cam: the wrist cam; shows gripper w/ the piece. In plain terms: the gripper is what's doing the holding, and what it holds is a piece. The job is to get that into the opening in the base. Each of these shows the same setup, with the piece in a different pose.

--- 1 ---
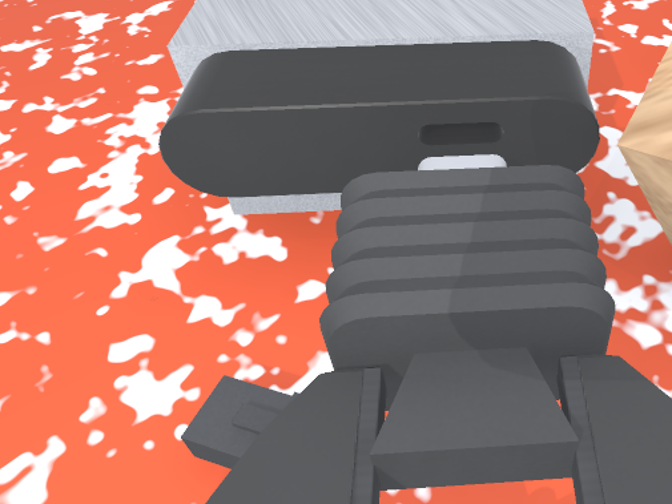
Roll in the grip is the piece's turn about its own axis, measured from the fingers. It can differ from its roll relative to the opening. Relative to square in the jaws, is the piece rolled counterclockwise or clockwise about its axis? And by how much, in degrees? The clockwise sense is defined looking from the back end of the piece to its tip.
0°
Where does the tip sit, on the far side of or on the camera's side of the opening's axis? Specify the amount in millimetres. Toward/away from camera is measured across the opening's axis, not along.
0 mm
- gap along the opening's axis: 10 mm

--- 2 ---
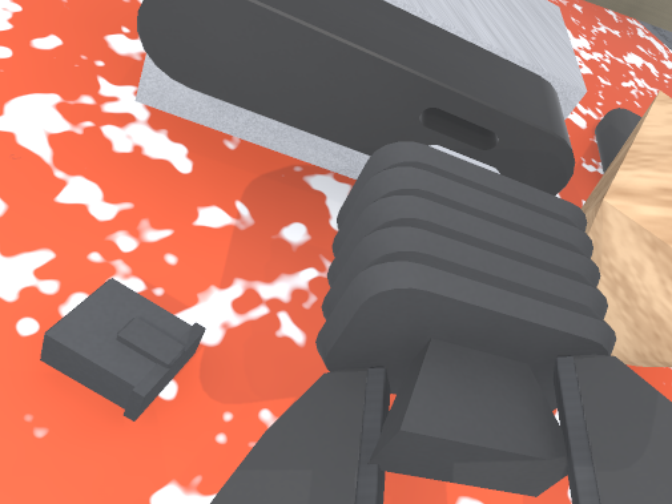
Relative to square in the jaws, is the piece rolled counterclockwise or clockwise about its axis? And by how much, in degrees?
30° clockwise
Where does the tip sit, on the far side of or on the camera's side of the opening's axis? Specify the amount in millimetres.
0 mm
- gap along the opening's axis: 11 mm
